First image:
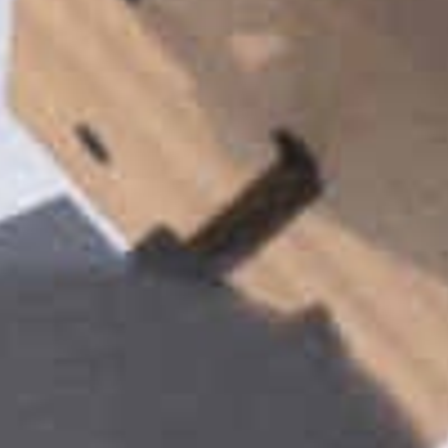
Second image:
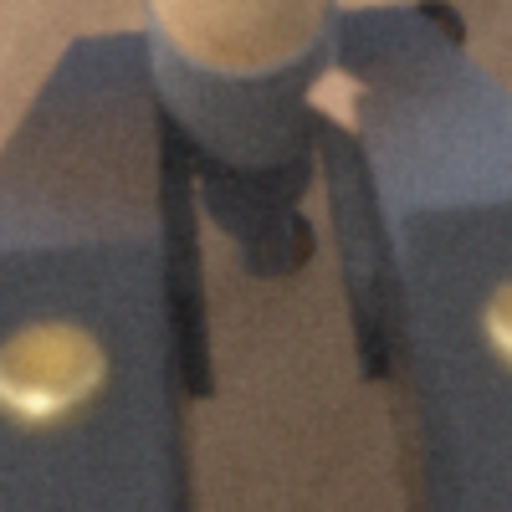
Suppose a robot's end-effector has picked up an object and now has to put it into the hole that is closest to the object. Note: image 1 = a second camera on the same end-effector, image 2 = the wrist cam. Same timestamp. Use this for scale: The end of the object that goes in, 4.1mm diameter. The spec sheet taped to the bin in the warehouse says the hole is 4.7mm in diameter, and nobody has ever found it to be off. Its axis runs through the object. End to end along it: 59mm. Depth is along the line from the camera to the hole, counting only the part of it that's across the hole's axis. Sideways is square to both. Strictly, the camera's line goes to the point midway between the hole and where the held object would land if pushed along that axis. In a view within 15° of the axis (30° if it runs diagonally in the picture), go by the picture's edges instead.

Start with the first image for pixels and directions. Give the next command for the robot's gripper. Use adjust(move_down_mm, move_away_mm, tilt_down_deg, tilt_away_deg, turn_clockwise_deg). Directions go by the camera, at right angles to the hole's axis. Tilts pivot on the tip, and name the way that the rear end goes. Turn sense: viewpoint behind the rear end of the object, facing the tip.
adjust(-1.5, -0.2, 0, 0, 0)
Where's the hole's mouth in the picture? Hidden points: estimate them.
(294, 153)
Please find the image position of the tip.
(306, 171)
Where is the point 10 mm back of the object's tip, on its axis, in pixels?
(212, 253)
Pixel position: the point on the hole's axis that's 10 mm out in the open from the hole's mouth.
(201, 234)
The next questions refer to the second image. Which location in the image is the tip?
(264, 250)
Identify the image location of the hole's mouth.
(282, 239)
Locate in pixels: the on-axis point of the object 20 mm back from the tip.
(252, 129)
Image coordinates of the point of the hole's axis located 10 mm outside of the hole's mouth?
(277, 181)
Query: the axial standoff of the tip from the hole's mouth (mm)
0.1
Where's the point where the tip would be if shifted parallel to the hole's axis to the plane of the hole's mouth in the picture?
(264, 251)
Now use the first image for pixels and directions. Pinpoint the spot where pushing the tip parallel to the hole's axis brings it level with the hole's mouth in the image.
(307, 170)
